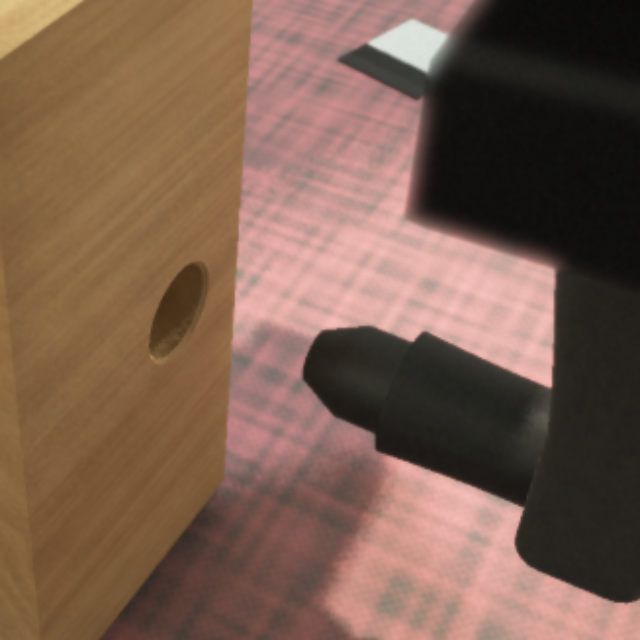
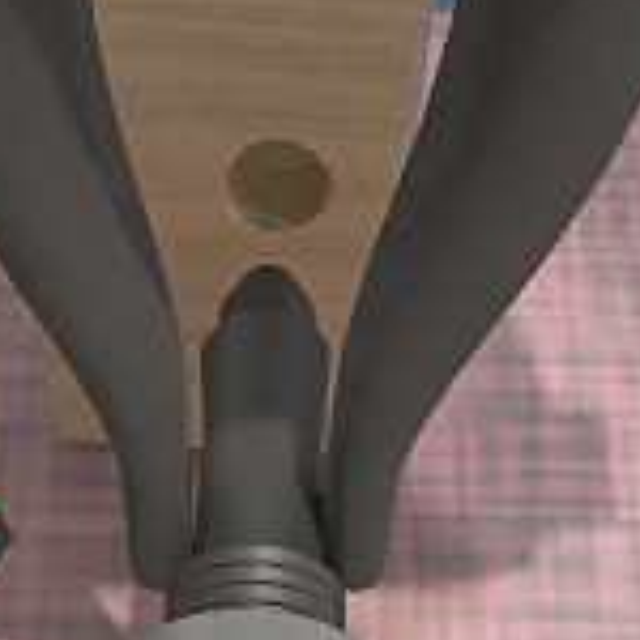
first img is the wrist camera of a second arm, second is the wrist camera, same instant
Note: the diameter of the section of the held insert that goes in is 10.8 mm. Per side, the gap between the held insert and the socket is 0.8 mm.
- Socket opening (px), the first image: [179, 312]
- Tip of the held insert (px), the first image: [314, 355]
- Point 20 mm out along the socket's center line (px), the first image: [329, 379]
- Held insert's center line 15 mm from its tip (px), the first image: [442, 408]
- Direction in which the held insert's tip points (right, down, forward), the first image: [-0.83, -0.34, 0.44]
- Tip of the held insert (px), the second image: [268, 286]
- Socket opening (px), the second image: [277, 189]
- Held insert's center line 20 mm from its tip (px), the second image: [262, 430]
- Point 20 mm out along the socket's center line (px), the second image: [266, 320]
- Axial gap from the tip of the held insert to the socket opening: 17.8 mm
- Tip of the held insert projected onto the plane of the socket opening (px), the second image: [278, 169]
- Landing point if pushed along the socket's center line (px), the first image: [180, 296]
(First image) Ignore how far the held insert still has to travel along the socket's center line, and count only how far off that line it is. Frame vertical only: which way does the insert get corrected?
Toward the bottom
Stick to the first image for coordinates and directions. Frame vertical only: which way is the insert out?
Toward the top
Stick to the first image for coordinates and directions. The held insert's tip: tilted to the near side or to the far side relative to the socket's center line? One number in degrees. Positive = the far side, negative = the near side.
-1
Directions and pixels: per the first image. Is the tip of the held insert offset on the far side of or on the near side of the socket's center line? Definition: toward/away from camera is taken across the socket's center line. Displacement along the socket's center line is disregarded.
Near side
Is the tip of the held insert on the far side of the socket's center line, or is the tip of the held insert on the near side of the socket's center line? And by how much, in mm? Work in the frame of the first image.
Near side, 2.0 mm
